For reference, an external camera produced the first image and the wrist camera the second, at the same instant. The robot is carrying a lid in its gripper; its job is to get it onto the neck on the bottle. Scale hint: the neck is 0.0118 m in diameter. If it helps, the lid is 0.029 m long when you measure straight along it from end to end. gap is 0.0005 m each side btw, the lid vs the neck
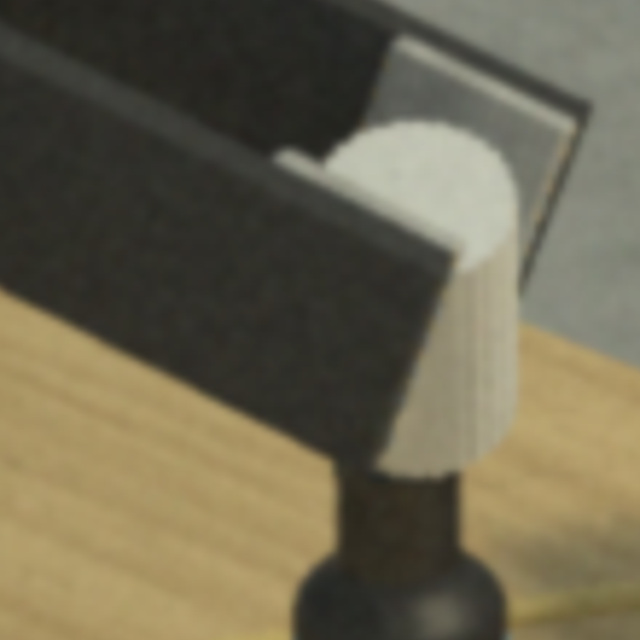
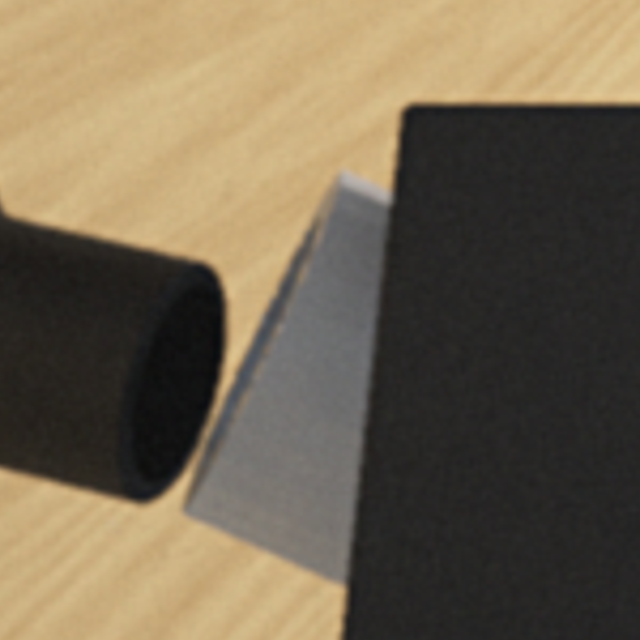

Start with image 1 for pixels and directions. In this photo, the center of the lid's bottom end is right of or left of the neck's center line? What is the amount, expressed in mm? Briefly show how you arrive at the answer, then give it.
Leading end at [421, 397], neck at [397, 448]
Gap along the axis ≈ 4.0 mm
Pushed straight on, it lands at [422, 436]
Its miss has a component of 24.6 px right
Scale that way ≈ 11.05 px/mm
Offset = 24.6 / 11.05 = 2.2 mm
Answer: 2.2 mm right

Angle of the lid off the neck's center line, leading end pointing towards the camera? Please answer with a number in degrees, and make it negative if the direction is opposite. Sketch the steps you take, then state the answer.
If it were straight, the lid would be seen about 61° from end-on
It's seen about 35° from end-on
Its back end leans 61 - 35 = 26° closer to the camera, so its leading end points farther from the camera
Answer: -26

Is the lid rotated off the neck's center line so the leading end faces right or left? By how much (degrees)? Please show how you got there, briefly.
Leading end at [421, 397]
20 mm back along its center line: [417, 264]
If it were straight, that would be at [419, 199]
The difference has a component of 3.7 px left
At about 11.41 px/mm, that's 3.7 / 11.41 = 0.3 mm
Its back end leans asin(0.3 / 20) = 1° that way, so its leading end points right
Answer: 1 degree right

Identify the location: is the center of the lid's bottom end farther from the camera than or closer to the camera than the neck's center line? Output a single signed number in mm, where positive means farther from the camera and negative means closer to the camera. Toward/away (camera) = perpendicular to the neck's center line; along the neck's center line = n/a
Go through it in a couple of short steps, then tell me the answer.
Image 1: leading end at [421, 397], neck at [397, 448]
Image 2: leading end at [262, 339], neck at [178, 383]
Let g be the gap along the axis, d the offset away from image 1's camera, and s the offset to the right in image 1
s ≈ 2.2 mm
In image 1 it looks 4.6 mm out along the axis: 0.87 g + 0.49 d = 4.6
In image 2 it looks 3.3 mm out along the axis: 0.93 g - 0.34 d + 0.14 s = 3.3
Solving: g = 4.0 mm, d = 2.2 mm
Answer: 2.2

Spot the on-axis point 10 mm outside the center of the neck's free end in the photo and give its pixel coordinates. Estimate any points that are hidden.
[396, 351]

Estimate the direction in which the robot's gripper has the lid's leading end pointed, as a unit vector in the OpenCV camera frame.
[0.00, 0.60, 0.80]

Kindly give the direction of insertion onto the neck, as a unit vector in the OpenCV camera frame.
[0.00, 0.89, 0.46]

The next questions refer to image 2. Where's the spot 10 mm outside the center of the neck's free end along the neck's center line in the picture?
[372, 431]

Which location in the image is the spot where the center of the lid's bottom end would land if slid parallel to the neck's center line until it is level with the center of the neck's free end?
[185, 320]

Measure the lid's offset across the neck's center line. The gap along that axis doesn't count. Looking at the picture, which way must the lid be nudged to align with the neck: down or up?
Down

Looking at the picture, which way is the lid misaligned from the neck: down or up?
Up

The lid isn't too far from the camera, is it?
No, it isn't.
